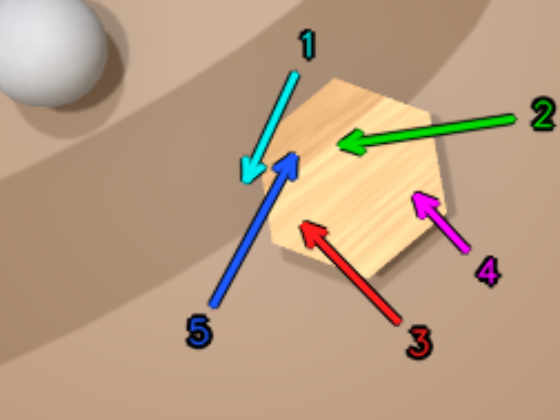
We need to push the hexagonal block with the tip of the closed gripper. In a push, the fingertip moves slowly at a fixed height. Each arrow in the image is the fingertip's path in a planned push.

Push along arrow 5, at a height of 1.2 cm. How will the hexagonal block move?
It slides, and turns clockwise by about 20° (seen from above).
